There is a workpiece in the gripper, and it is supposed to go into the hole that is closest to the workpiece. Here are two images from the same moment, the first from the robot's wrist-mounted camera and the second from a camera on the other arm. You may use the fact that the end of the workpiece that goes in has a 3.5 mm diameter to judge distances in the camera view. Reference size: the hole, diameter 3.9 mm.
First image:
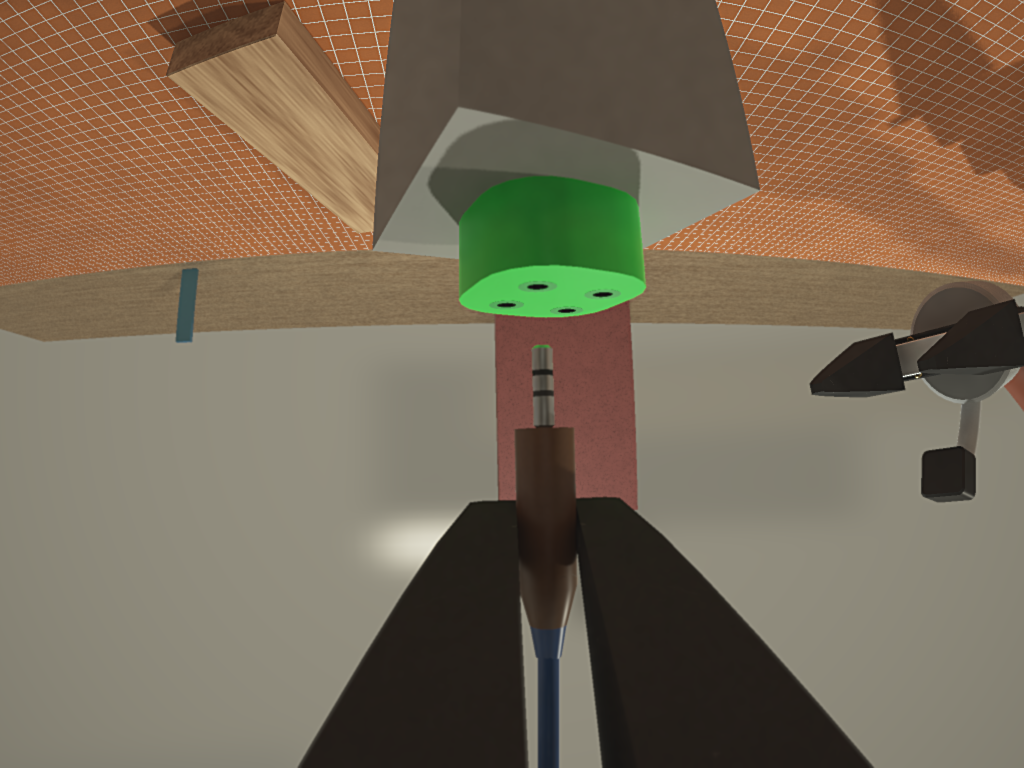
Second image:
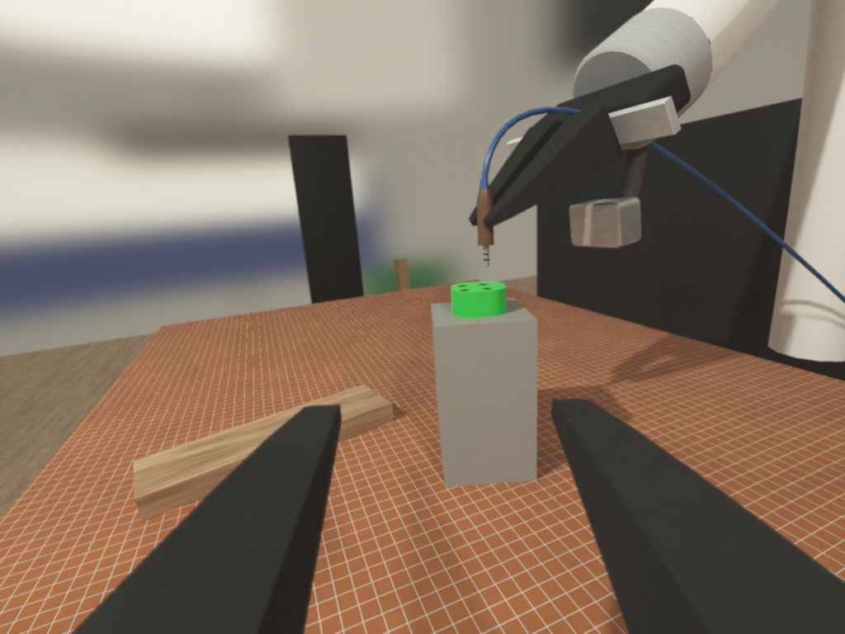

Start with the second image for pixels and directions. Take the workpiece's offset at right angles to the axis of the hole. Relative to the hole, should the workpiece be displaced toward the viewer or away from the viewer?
Toward the viewer
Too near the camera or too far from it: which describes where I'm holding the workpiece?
Too far from it.
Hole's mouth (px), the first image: (537, 286)
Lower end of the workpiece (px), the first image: (541, 346)
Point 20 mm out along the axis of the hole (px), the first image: (541, 398)
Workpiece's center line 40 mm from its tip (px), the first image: (547, 581)
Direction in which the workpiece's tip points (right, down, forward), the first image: [-0.02, -0.99, 0.11]
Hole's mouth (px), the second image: (483, 284)
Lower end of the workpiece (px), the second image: (486, 266)
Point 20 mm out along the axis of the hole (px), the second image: (482, 253)
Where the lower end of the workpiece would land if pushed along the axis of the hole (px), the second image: (487, 284)
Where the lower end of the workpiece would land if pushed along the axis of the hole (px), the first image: (539, 282)
